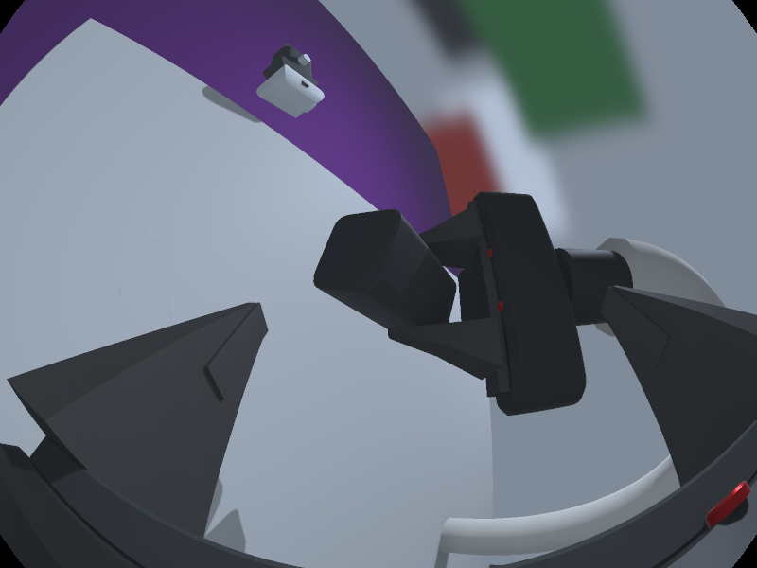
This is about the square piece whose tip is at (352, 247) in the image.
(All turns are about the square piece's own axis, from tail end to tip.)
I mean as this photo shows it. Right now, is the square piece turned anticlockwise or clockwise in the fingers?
clockwise
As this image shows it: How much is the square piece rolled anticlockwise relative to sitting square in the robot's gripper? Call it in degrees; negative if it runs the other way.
-19.1
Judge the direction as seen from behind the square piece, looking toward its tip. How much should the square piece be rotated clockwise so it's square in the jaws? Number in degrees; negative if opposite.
19.1
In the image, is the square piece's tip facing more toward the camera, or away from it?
toward
